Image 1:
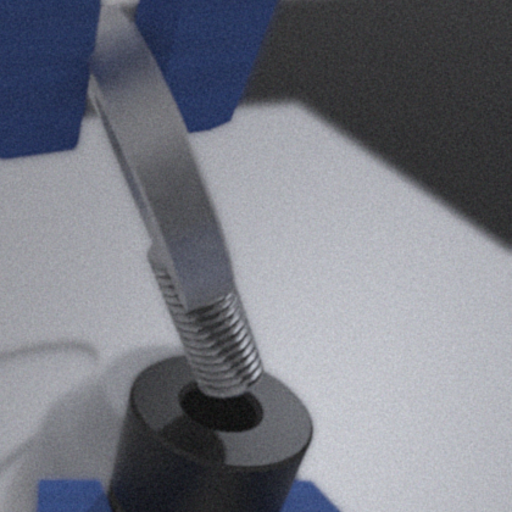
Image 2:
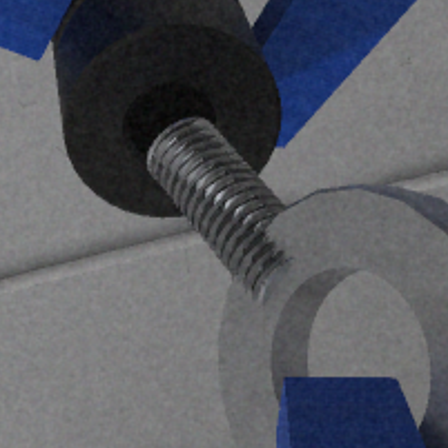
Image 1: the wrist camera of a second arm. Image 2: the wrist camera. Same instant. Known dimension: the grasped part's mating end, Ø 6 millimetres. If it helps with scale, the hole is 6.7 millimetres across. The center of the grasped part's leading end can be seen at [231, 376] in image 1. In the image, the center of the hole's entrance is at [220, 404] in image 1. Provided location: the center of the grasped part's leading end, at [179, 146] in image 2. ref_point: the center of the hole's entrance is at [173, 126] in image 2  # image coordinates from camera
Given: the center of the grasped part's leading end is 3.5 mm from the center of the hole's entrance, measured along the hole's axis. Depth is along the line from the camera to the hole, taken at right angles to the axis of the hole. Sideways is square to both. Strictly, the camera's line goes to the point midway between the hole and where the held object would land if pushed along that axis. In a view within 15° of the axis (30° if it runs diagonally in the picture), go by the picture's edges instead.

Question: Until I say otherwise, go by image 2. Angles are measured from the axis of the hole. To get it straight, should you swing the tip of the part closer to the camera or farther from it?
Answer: farther
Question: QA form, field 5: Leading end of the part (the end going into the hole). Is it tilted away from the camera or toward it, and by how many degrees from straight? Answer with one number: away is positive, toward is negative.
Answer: -22°
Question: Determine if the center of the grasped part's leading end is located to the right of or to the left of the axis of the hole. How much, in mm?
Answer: 0 mm
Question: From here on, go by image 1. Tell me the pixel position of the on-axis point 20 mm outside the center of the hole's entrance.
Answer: [284, 209]
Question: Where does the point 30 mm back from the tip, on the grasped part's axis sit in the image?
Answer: [115, 72]
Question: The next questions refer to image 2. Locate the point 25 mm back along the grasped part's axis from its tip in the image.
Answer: [387, 393]
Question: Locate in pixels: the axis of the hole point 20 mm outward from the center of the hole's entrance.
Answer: [213, 270]
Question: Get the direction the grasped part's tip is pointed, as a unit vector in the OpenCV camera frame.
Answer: [-0.44, -0.64, 0.63]
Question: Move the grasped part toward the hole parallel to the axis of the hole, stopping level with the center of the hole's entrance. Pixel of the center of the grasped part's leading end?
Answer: [173, 124]
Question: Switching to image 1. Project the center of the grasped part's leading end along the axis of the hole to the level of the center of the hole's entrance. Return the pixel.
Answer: [221, 405]
